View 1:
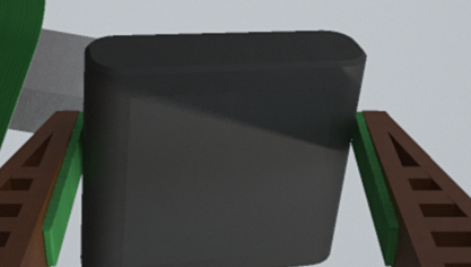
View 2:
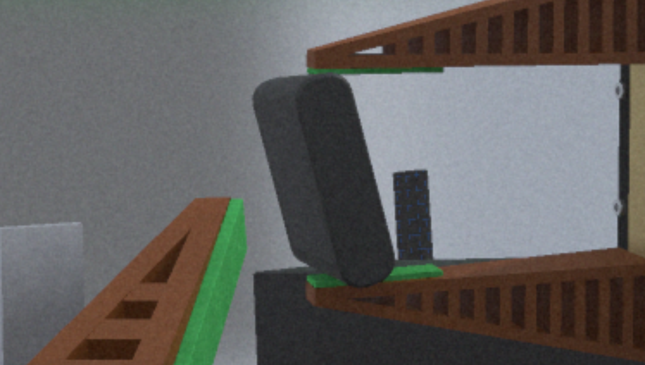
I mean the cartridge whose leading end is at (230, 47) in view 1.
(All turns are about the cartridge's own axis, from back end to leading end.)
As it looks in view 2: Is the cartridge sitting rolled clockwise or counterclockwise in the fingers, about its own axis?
counterclockwise
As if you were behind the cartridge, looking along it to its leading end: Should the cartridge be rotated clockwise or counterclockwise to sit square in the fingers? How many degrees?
14° counterclockwise
